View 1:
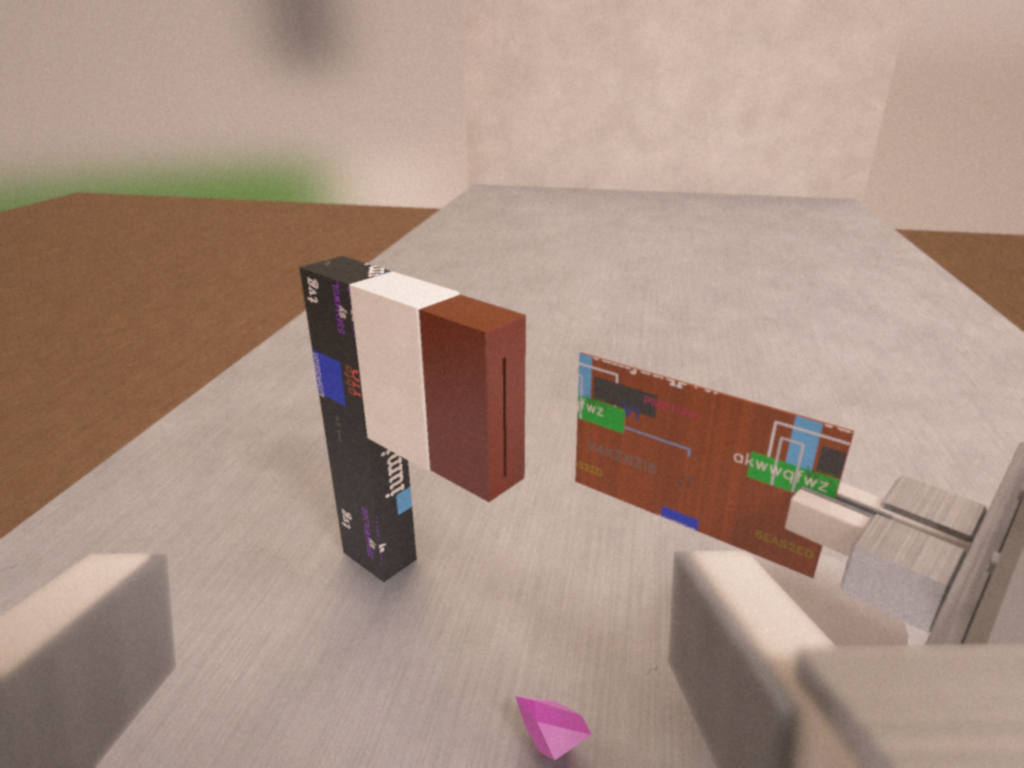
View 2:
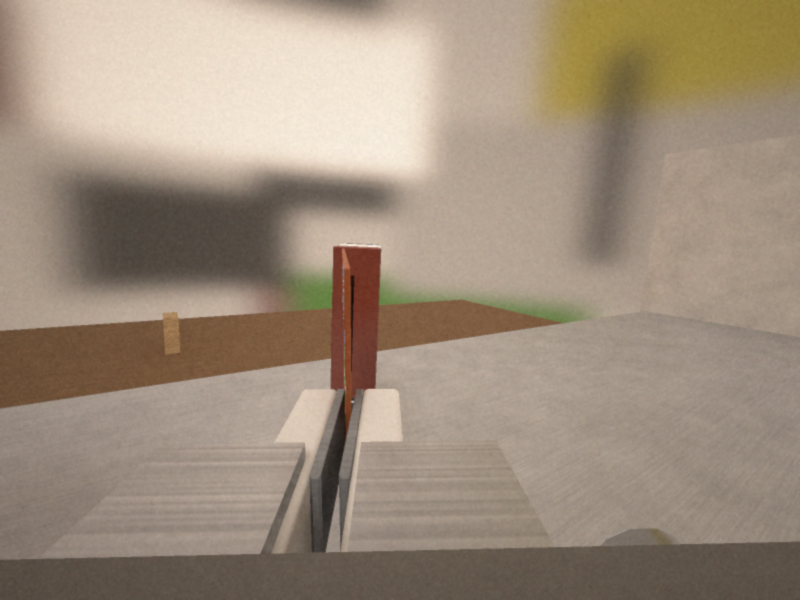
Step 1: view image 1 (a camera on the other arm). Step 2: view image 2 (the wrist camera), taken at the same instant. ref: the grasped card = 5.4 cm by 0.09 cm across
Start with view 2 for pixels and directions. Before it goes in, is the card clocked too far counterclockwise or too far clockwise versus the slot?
counterclockwise
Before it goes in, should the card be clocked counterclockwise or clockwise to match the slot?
clockwise
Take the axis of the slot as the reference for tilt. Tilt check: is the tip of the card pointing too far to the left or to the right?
left
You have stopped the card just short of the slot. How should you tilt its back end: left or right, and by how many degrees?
Left, 5°
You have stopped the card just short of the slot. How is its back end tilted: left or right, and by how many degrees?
Right, 5°
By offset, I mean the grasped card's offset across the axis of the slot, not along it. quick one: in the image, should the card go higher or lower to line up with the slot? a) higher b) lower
b
